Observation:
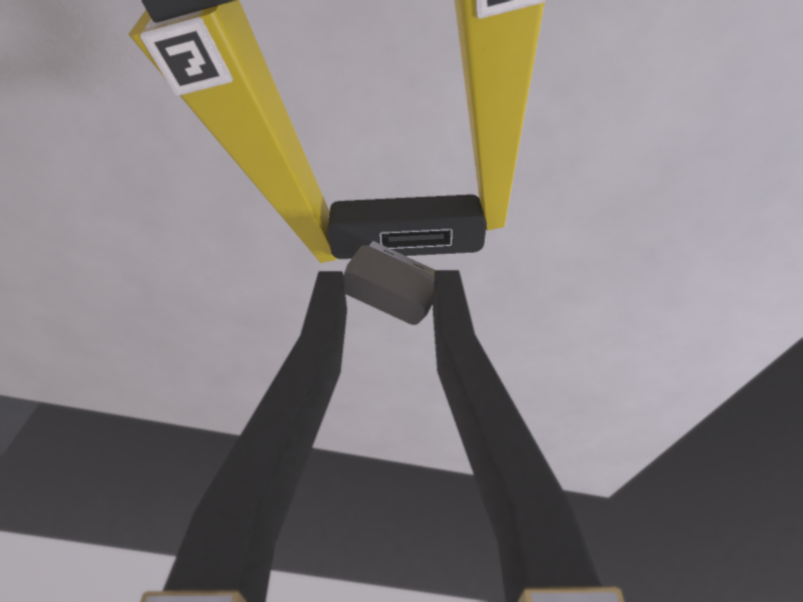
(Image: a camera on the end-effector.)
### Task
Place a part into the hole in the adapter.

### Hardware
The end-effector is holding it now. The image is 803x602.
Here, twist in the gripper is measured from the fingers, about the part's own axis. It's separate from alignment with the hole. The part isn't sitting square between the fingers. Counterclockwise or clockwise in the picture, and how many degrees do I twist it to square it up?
Counterclockwise, 20°

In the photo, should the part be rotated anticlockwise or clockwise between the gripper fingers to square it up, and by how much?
It should be rotated 20° anticlockwise between the fingers.

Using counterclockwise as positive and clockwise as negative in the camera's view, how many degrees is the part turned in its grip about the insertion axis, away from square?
-20°

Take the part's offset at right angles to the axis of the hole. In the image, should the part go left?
No

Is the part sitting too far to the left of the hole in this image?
Yes

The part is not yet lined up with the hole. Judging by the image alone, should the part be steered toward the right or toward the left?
Toward the right

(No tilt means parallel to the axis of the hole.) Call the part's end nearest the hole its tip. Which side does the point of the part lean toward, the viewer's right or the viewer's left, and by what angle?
The viewer's right, 17°

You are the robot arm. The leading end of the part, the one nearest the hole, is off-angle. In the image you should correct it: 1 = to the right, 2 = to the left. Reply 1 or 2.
2

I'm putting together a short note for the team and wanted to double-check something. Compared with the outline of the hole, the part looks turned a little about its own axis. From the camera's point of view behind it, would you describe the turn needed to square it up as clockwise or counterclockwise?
Counterclockwise

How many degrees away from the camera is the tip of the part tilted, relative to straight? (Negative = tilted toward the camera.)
14°
